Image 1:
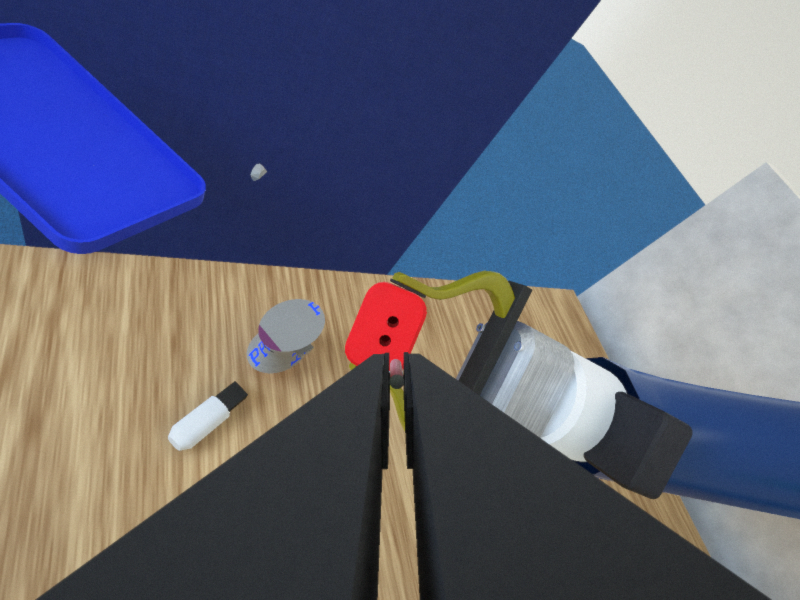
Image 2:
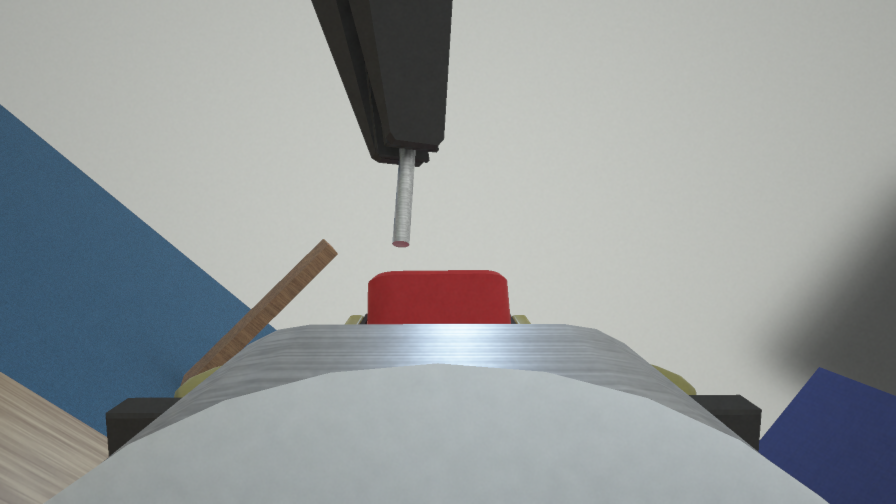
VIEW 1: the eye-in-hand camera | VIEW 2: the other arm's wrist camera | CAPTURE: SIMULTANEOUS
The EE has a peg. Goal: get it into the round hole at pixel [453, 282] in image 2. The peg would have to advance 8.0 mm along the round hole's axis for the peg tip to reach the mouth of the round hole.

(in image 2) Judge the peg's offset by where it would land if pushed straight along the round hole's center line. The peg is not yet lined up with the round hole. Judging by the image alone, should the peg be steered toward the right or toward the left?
Toward the right
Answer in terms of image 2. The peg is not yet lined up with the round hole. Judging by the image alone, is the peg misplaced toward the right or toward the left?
Toward the left
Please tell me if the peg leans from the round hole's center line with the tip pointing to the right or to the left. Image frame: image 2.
left
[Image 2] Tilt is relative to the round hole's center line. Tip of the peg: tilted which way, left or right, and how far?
4° to the left
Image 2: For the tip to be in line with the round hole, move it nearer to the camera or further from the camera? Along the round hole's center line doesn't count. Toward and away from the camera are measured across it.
further
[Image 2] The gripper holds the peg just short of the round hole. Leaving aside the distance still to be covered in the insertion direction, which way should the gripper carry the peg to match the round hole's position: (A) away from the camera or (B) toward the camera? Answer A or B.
A
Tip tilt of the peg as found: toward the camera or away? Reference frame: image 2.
As found, the tip is tilted 2° toward the camera.
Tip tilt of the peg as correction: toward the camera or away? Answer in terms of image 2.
As correction, the tip should be tilted 2° away from the camera.
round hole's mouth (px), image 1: (392, 322)
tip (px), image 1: (395, 364)
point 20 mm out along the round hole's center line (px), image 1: (392, 328)
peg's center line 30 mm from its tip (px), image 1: (396, 378)
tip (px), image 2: (400, 244)
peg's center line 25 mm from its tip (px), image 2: (407, 158)
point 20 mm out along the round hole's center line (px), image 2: (450, 212)
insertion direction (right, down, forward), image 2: [0.04, 0.93, -0.36]
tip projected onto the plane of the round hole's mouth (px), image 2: (401, 274)
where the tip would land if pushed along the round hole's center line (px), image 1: (395, 360)
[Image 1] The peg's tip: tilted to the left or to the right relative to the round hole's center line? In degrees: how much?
0 deg
